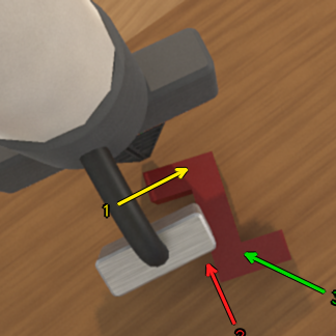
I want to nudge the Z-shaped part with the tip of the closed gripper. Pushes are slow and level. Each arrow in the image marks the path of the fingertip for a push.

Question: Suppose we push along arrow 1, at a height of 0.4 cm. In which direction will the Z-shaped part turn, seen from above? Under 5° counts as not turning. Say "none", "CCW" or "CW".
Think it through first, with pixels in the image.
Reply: The push goes from (118, 203) to (185, 169).
In the image, it goes mostly right.
The center of mass is at (217, 216).
The push's line passes above the center of mass.
Pushing right, above the center of mass, turns it clockwise.
Answer: CW
